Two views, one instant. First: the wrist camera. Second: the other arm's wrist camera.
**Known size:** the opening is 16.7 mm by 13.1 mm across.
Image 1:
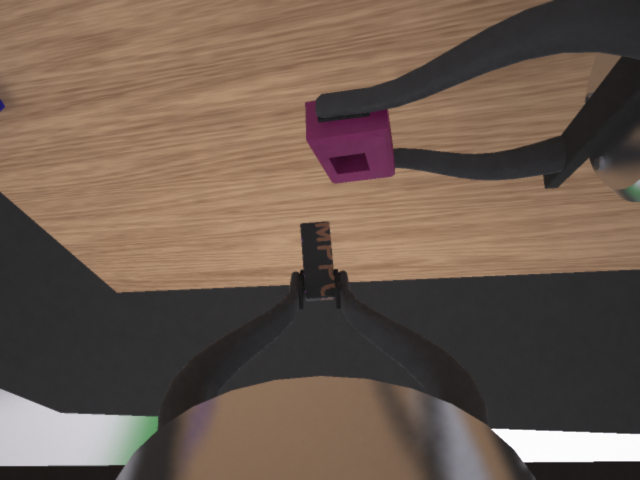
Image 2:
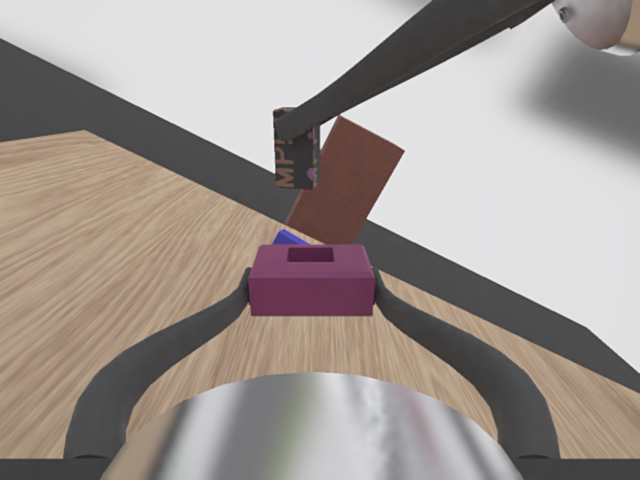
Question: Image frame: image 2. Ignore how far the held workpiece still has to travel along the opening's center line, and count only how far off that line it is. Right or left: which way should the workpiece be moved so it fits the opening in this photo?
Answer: right

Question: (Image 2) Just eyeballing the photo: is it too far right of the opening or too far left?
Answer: It's too far left.

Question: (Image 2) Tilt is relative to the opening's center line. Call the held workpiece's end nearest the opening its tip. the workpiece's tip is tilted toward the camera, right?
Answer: no

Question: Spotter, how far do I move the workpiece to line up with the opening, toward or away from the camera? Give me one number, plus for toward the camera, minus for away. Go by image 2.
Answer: +15.9 mm
